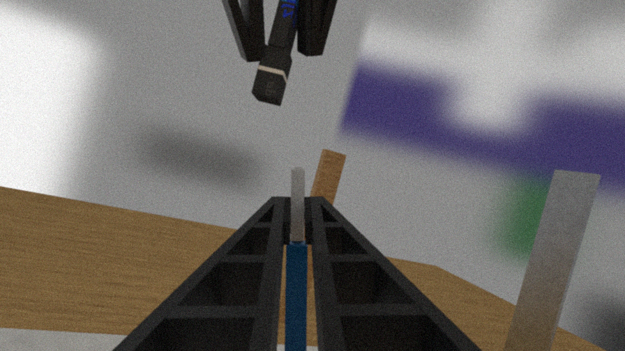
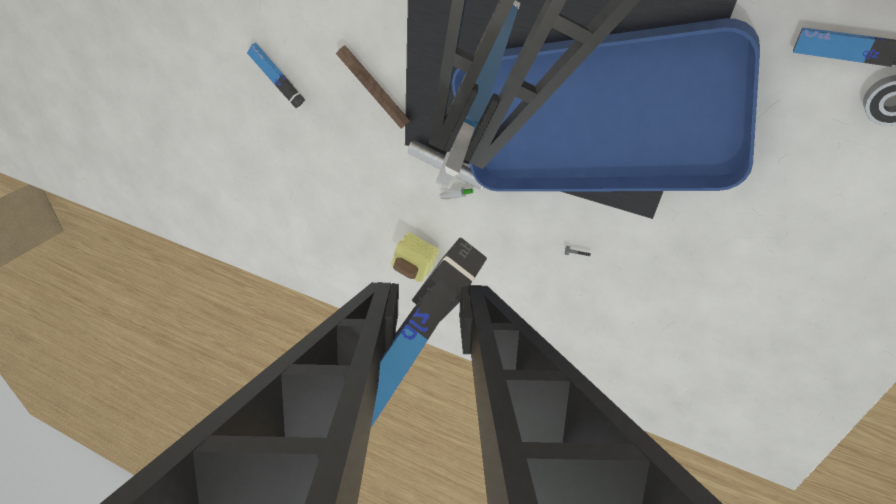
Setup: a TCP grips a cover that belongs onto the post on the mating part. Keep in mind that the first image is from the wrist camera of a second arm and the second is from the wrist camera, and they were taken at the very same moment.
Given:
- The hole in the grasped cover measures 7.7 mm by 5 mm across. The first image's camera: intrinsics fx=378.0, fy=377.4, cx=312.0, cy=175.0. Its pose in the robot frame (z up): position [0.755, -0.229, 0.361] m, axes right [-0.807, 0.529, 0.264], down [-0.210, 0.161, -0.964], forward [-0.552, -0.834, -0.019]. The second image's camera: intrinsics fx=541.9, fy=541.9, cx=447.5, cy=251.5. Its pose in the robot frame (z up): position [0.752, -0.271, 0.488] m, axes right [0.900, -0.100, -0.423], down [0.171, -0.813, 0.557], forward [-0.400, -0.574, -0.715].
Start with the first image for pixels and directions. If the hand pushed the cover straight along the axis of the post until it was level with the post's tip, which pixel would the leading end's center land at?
(265, 166)
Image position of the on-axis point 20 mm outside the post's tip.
(299, 112)
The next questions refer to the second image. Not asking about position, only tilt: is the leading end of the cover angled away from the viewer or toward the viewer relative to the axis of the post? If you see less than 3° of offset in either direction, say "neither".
neither
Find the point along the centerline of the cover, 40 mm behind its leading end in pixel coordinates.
(391, 365)
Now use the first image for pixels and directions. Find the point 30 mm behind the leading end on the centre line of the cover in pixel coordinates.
(286, 22)
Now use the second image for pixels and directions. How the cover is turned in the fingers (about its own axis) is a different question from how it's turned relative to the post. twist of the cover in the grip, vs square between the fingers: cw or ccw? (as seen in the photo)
cw
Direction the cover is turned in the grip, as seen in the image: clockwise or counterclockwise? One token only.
clockwise
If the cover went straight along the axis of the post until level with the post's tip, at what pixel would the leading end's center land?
(479, 201)
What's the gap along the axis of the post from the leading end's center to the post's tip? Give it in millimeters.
25 mm
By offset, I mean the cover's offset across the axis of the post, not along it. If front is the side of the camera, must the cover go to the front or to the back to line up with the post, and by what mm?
To the front, 4 mm.
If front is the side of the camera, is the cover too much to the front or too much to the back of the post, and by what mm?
Too much to the back, 4 mm.
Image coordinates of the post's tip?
(446, 180)
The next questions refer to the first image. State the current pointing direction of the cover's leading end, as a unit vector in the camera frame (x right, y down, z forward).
[-0.25, 0.97, -0.03]
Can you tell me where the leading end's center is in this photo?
(266, 99)
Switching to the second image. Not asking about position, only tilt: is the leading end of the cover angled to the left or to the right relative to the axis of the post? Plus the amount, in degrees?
right, 13.8°
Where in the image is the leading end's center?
(464, 258)
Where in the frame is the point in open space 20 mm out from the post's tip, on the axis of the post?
(430, 224)
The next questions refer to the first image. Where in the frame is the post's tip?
(298, 167)
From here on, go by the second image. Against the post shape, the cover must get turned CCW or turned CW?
CCW
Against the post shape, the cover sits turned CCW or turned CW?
CW
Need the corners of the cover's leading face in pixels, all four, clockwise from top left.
(460, 235), (488, 257), (467, 279), (441, 258)
